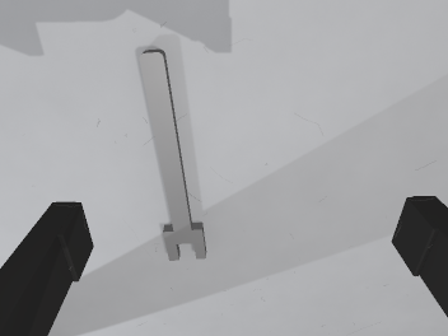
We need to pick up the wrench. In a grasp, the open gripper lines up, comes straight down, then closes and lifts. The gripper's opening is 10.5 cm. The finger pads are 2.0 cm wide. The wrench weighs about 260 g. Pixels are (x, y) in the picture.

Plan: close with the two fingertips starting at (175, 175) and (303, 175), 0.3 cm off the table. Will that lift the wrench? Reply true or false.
false
